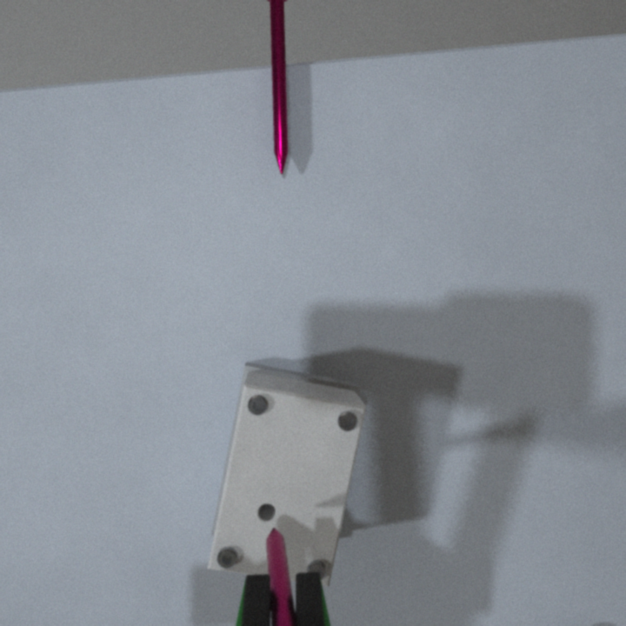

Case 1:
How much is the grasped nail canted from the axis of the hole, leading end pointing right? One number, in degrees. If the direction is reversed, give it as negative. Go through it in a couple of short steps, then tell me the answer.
Leading end at [273, 528]
30 mm back along its center line: [279, 585]
If it were straight, that would be at [273, 591]
The difference has a component of 6.5 px right
At about 4.18 px/mm, that's 6.5 / 4.18 = 1.6 mm
Its rear end leans asin(1.6 / 30) = 3° that way, so its leading end points left
So: -3
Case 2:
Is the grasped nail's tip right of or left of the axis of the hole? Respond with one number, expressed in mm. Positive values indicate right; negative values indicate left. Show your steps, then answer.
Leading end at [273, 528], hole at [266, 512]
Gap along the axis ≈ 9.9 mm
Pushed straight in, it lands at [274, 513]
Its miss has a component of 7.1 px right
Scale that way ≈ 3.11 px/mm
Offset = 7.1 / 3.11 = 2.3 mm
So: 2.3
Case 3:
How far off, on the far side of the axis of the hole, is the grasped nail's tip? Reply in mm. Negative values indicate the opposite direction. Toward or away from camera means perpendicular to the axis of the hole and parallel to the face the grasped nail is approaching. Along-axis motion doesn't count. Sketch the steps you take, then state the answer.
Leading end at [273, 528], hole at [266, 512]
Gap along the axis ≈ 9.9 mm
Pushed straight in, it lands at [274, 513]
Its miss has a component of 1.0 px away from the camera
Scale that way ≈ 3.04 px/mm
Offset = 1.0 / 3.04 = 0.3 mm
So: 0.3
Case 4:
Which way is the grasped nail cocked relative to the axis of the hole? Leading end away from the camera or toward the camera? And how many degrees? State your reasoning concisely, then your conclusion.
Leading end at [273, 528]
30 mm back along its center line: [279, 585]
If it were straight, that would be at [273, 591]
The difference has a component of 5.4 px toward the camera
At about 4.06 px/mm, that's 5.4 / 4.06 = 1.3 mm
Its rear end leans asin(1.3 / 30) = 2° that way, so its leading end points away from the camera
So: 2 deg away
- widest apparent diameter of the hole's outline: 18 px
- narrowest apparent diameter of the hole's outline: 17 px
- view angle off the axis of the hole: 25 deg
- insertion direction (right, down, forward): [-0.08, -0.05, 1.00]
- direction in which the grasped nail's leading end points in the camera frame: [-0.14, 0.00, 0.99]
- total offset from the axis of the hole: 2.3 mm
